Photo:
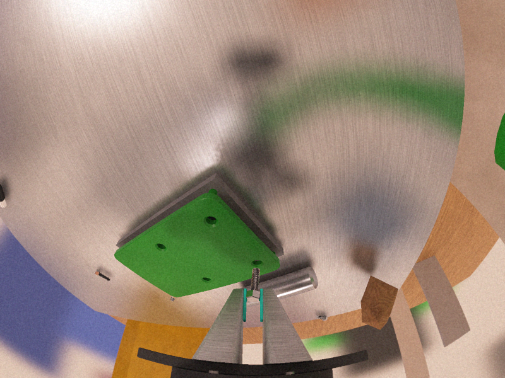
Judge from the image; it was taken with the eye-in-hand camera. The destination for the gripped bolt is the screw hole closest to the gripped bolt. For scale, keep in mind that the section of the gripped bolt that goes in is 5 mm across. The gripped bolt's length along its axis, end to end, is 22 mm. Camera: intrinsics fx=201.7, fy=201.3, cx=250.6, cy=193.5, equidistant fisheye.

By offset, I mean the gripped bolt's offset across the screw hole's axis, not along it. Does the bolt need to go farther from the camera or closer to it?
Farther from the camera, by 3.6 mm.
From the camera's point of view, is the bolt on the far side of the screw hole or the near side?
The near side
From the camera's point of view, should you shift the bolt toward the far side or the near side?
The far side
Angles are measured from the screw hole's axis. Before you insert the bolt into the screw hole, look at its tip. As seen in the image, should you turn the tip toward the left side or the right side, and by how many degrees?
The left side, 5.3 degrees
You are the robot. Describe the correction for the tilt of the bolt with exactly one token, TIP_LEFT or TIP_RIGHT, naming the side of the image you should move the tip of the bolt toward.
TIP_LEFT
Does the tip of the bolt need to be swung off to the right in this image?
No.
